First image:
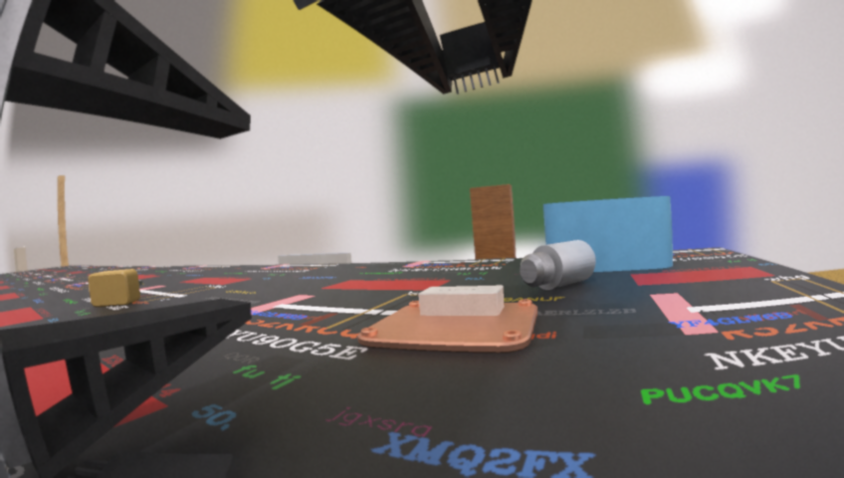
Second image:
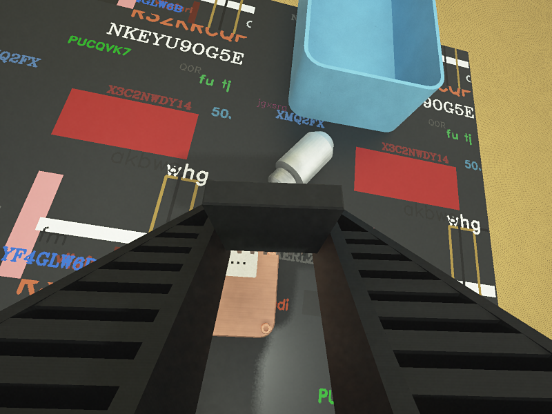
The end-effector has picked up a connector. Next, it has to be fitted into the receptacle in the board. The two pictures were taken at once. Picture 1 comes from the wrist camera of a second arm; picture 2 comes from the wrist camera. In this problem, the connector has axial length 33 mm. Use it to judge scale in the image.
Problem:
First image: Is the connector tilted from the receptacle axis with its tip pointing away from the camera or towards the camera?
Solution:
Towards

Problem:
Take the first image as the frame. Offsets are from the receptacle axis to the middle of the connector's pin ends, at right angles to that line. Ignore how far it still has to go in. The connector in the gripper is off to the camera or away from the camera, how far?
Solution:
To the camera, 4.0 mm.

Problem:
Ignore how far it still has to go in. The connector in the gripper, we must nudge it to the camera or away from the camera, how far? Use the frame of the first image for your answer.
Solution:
Away from the camera, 4.0 mm.

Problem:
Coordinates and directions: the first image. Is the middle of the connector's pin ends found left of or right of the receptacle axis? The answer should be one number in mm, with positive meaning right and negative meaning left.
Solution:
13.7

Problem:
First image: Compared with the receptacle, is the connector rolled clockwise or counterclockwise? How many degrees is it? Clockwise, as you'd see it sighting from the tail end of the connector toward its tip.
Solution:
1° counterclockwise
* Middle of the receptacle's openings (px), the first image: [461, 289]
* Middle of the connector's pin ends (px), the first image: [477, 88]
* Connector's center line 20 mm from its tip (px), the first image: [468, 51]
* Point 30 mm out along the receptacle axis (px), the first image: [456, 217]
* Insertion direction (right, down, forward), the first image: [0.08, 1.00, 0.04]
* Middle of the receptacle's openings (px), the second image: [229, 262]
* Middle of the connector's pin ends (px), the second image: [271, 252]
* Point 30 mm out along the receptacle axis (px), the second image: [227, 258]
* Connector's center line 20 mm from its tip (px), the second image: [272, 224]
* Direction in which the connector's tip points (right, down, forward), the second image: [-0.03, 0.45, 0.89]
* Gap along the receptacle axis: 82.8 mm
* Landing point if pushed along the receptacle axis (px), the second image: [253, 265]
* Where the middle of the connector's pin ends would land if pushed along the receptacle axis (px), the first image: [494, 289]

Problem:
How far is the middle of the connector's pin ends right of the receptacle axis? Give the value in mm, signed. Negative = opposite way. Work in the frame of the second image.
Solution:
14.1
